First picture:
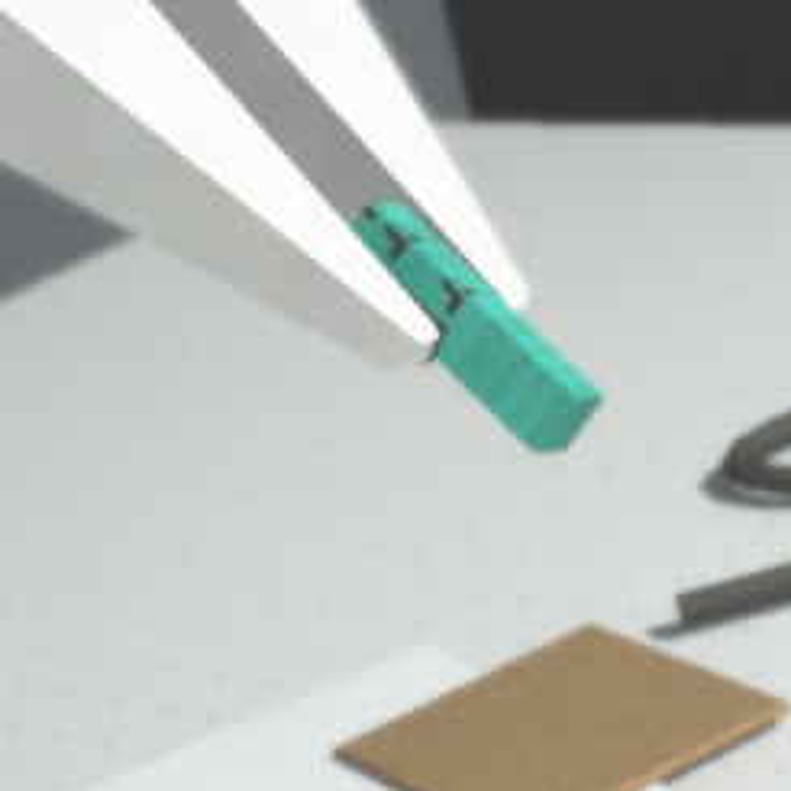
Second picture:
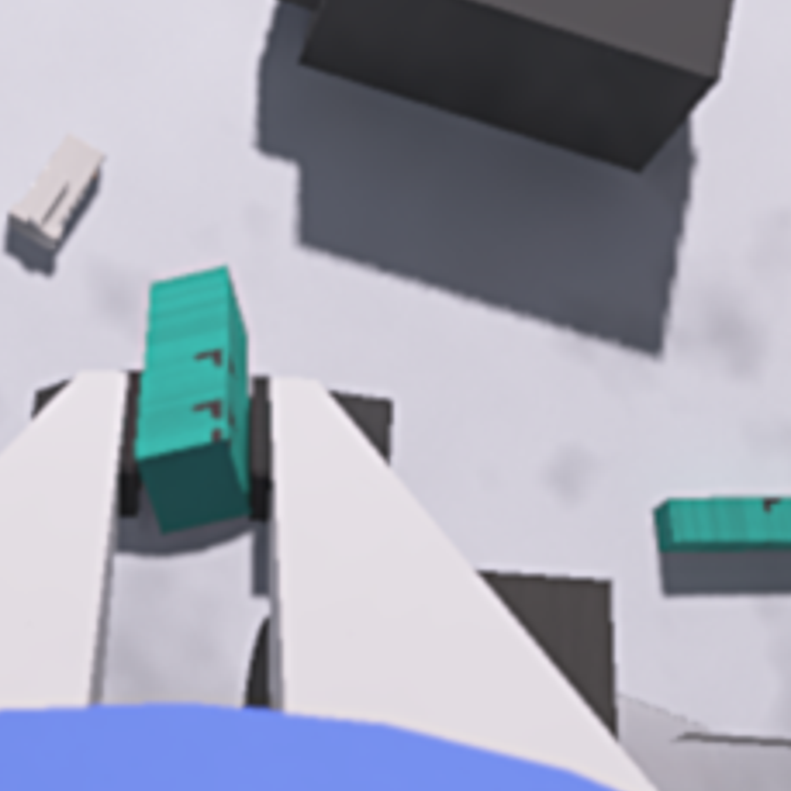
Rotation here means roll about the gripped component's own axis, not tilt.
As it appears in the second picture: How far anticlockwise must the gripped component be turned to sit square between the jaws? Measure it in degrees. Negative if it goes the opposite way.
-17.2
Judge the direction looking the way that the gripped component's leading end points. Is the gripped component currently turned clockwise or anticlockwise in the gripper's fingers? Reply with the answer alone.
anticlockwise
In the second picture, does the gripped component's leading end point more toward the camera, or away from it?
away
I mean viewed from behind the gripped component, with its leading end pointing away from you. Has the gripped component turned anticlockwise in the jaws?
yes
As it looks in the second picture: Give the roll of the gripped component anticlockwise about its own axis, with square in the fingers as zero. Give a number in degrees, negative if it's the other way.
17.2
